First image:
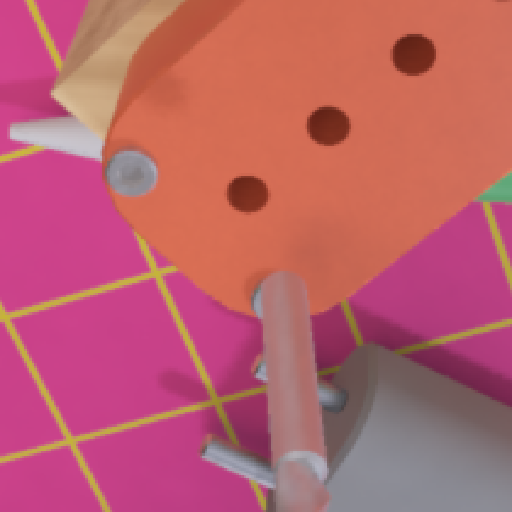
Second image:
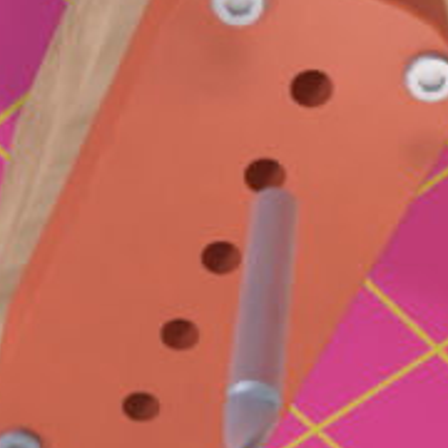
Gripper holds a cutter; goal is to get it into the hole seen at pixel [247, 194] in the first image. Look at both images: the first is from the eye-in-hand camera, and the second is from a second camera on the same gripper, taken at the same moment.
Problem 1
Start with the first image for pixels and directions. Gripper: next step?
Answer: Swing the cutter's tail end 5 degrees left, pivoting on its leading end. Shift the cutter 4.3 mm left and 0.6 mm away from the camera. Then slide it straight in.
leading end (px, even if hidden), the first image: (283, 287)
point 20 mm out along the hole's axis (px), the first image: (233, 301)
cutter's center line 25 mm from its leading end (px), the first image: (299, 465)
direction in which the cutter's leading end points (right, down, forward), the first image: [-0.07, -0.49, 0.87]
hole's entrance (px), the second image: (311, 88)
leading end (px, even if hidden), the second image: (275, 203)
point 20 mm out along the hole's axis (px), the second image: (321, 200)
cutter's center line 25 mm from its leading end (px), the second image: (254, 394)
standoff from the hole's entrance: 17.8 mm
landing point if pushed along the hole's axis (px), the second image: (271, 104)
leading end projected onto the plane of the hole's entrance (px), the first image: (290, 193)
